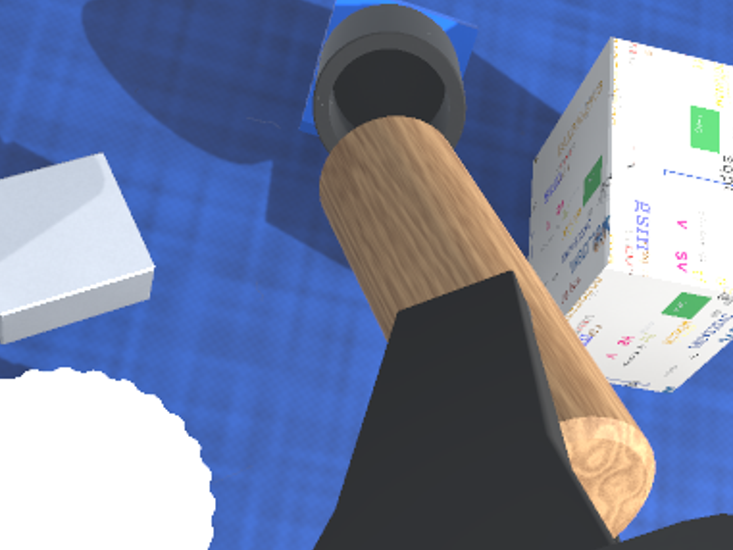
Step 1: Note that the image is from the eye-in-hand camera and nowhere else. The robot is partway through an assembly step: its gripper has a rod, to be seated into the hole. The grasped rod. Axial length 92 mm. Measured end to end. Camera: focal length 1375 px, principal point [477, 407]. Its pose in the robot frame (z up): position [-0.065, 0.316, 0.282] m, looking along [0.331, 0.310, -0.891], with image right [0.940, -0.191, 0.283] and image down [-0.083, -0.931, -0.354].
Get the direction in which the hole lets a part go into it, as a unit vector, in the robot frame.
[0.28, 0.71, -0.65]
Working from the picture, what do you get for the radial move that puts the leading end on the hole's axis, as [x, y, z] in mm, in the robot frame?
[0.8, -0.7, -0.4]
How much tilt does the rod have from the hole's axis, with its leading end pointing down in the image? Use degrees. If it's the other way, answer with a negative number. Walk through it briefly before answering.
Leading end at [385, 176]
30 mm back along its center line: [434, 261]
If it were straight, that would be at [385, 232]
The difference has a component of 33.9 px down in the image
At about 5.75 px/mm, that's 33.9 / 5.75 = 5.9 mm
Its rear end leans asin(5.9 / 30) = 11° that way, so its leading end points up in the image
Final answer: -11
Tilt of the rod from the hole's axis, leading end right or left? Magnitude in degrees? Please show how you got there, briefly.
Leading end at [385, 176]
30 mm back along its center line: [434, 261]
If it were straight, that would be at [385, 232]
The difference has a component of 48.3 px right
At about 6.09 px/mm, that's 48.3 / 6.09 = 7.9 mm
Its rear end leans asin(7.9 / 30) = 15° that way, so its leading end points left
Final answer: left, 15 degrees
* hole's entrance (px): [389, 109]
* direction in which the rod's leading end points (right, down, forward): [-0.32, -0.60, 0.74]
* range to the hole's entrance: 30.2 cm
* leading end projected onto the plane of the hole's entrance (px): [385, 106]
